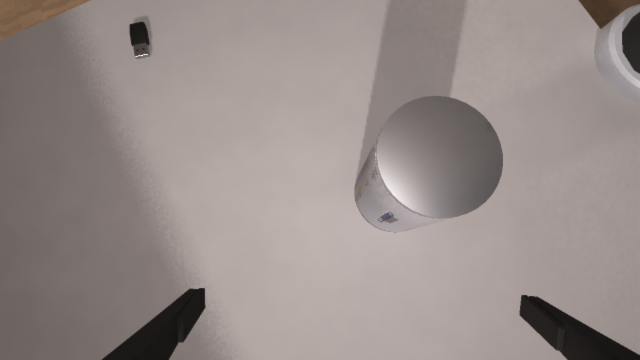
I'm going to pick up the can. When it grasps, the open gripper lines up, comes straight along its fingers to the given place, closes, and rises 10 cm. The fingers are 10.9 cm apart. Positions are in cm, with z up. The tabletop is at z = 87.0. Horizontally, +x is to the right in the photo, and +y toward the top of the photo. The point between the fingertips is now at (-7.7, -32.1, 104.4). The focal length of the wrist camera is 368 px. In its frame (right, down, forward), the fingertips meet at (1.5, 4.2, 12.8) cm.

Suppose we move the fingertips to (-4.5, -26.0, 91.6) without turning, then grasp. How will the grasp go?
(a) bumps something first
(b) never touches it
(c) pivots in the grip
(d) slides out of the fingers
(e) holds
e
